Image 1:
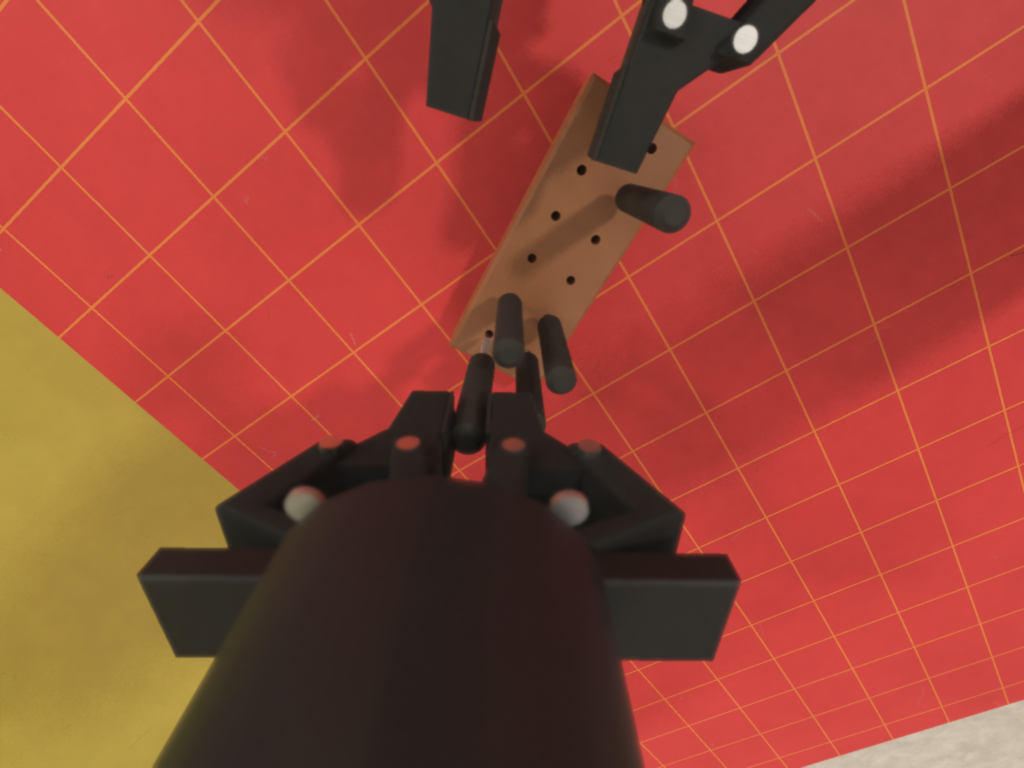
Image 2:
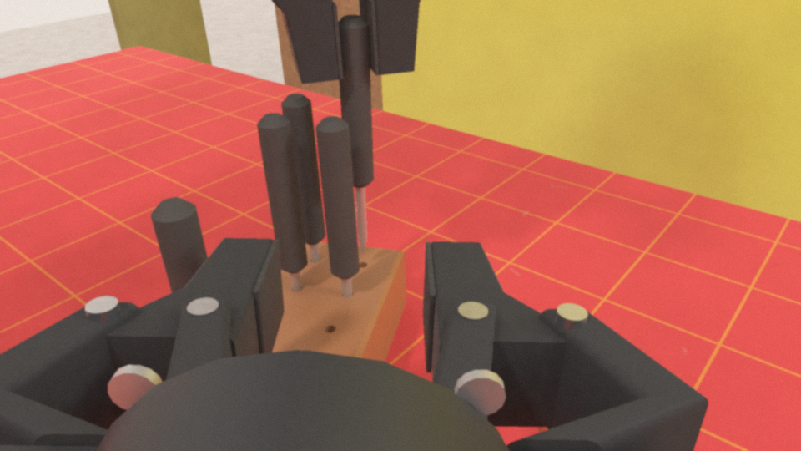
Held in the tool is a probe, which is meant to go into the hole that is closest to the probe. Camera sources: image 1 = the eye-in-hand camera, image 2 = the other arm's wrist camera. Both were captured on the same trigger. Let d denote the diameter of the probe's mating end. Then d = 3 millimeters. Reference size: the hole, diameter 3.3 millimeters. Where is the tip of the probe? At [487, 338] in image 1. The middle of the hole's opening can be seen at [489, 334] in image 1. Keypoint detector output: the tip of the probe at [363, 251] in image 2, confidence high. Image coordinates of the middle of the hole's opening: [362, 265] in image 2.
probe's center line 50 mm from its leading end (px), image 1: [475, 397]
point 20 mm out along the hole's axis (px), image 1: [486, 353]
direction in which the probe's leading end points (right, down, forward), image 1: [0.02, -0.42, 0.91]
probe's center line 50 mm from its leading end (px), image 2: [356, 104]
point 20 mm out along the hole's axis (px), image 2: [358, 212]
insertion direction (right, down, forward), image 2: [0.02, 0.86, 0.51]
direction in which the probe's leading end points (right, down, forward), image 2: [0.00, 0.85, 0.53]
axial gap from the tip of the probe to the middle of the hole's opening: 5.5 mm
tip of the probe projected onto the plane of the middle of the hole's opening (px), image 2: [364, 265]
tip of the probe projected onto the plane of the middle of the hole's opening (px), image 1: [487, 333]
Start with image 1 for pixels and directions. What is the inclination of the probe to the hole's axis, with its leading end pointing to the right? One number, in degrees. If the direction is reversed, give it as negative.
1
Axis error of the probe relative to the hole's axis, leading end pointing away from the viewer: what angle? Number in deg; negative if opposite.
1
